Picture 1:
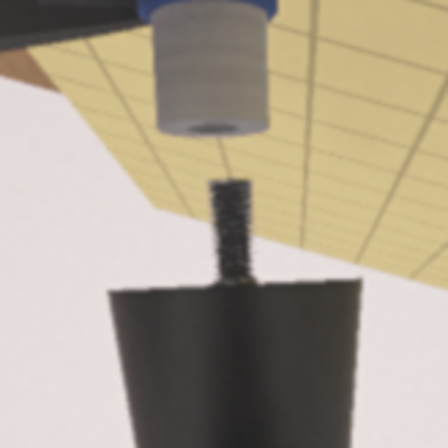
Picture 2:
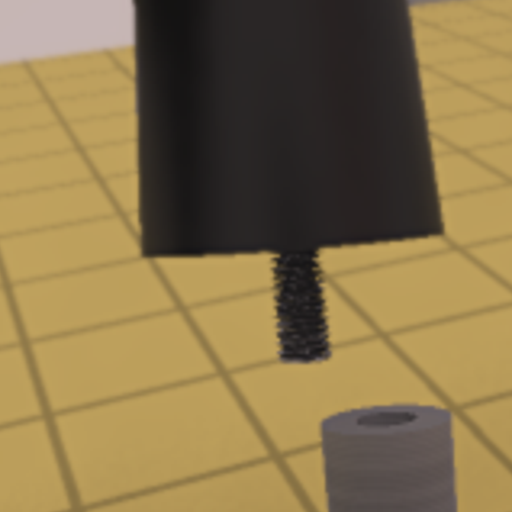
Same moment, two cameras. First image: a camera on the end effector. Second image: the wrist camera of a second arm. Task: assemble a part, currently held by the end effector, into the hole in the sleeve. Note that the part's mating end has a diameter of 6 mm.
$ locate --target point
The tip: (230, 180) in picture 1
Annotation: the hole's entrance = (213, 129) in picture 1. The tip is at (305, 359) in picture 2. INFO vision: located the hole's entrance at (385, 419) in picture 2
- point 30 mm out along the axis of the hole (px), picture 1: (222, 366)
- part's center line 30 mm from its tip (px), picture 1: (243, 427)
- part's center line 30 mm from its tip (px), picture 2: (277, 61)
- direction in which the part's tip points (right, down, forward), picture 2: [0.07, 0.97, 0.24]
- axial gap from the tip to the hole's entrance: 7.2 mm
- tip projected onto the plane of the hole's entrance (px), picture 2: (311, 425)
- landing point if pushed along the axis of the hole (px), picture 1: (227, 117)
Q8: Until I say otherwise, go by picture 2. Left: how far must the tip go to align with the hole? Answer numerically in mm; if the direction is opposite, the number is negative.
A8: -8.1
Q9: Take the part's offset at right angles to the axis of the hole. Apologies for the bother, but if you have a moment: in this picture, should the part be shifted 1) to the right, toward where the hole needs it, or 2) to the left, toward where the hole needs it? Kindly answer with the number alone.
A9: 1
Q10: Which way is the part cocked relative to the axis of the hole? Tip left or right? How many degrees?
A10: 0°
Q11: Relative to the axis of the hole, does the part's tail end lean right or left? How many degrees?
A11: 0°
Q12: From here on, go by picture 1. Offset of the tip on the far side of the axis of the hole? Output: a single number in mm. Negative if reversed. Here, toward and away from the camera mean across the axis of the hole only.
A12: -7.9
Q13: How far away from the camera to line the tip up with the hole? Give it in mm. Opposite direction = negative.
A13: 7.9
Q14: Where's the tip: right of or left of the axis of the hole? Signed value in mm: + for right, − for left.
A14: 1.8
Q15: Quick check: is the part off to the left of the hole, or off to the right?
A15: It's off to the right.
